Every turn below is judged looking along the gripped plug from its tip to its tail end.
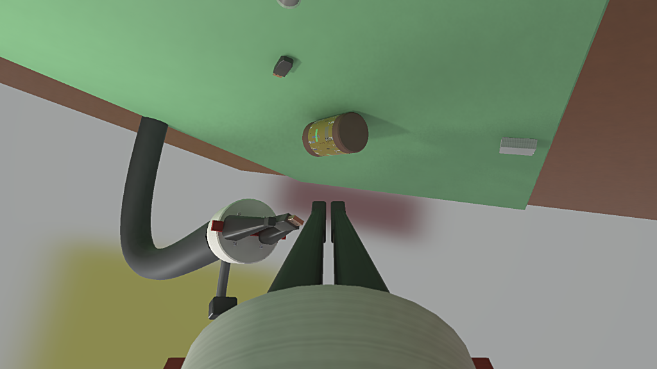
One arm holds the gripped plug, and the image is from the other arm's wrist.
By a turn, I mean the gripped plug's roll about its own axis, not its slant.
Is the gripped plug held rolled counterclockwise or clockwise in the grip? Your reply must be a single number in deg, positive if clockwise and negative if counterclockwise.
+23
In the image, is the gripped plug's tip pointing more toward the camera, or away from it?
Toward
